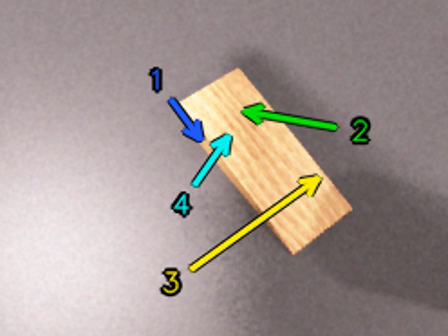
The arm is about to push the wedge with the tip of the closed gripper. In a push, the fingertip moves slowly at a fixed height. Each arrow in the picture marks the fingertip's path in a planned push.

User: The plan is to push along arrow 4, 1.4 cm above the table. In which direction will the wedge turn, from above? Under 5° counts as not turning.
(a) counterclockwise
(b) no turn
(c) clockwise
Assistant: c
